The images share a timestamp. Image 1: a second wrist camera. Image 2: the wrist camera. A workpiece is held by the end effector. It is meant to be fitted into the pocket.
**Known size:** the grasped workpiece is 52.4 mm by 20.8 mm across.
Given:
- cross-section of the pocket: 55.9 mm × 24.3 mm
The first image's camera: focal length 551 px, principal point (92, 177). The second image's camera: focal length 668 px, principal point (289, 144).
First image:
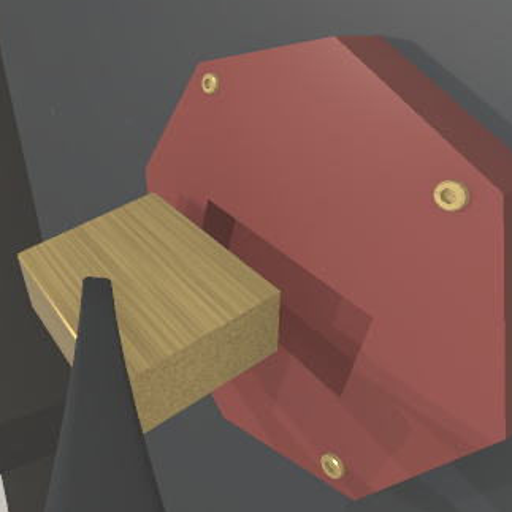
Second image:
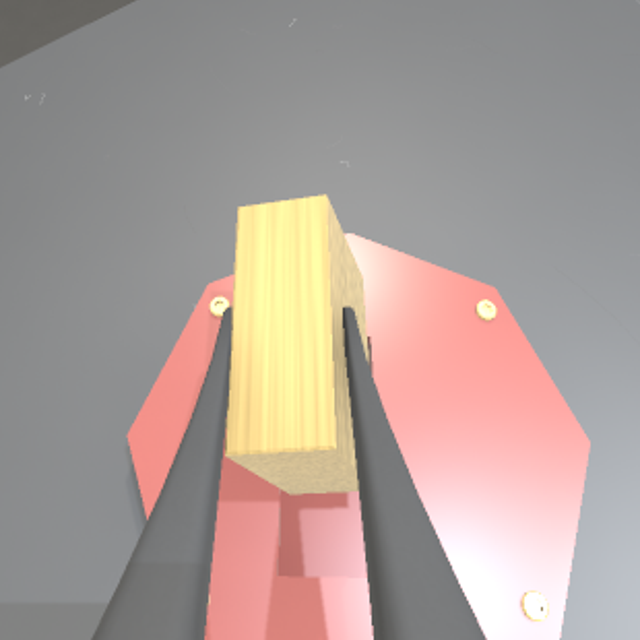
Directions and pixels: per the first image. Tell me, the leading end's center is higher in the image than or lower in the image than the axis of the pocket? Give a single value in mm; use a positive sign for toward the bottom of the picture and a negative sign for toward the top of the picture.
-10.4
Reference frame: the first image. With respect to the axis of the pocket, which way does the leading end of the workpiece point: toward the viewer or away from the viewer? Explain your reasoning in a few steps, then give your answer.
If it were straight, the workpiece would be seen about 52° from end-on
It's seen about 64° from end-on
Its back end leans 64 - 52 = 12° away from the viewer, so its leading end points toward the viewer
=> Toward
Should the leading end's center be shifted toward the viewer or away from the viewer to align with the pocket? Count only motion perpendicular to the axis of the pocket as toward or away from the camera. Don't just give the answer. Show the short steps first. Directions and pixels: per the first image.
Leading end at (210, 262), pocket at (266, 287)
Gap along the axis ≈ 7.3 mm
Pushed straight in, it lands at (230, 257)
Its miss has a component of 24.2 px away from the viewer
Scale that way ≈ 2.44 px/mm
Offset = 24.2 / 2.44 = 9.9 mm
=> Toward
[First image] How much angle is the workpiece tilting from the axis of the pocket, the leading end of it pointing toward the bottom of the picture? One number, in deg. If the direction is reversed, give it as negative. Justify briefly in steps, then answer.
Leading end at (210, 262)
30 mm back along its center line: (119, 311)
If it were straight, that would be at (119, 287)
The difference has a component of 22.1 px toward the bottom of the picture
At about 3.98 px/mm, that's 22.1 / 3.98 = 5.6 mm
Its back end leans asin(5.6 / 30) = 11° that way, so its leading end points toward the top of the picture
=> -11
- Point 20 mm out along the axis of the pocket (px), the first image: (208, 306)
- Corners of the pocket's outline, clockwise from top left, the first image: (208, 199), (373, 317), (340, 397), (193, 266)
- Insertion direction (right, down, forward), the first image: [0.87, -0.14, 0.47]
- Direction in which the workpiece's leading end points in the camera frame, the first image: [0.87, -0.37, 0.33]
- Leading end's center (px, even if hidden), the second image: (329, 378)
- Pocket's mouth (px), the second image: (328, 445)
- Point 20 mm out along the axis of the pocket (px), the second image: (333, 425)
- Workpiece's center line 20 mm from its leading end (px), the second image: (310, 353)
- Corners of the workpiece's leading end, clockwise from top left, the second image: (292, 288), (361, 280), (375, 488), (292, 492)
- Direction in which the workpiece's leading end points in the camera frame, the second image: [0.27, 0.57, 0.78]
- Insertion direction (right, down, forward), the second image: [0.00, 0.58, 0.81]
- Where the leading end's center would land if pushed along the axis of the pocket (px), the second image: (328, 386)
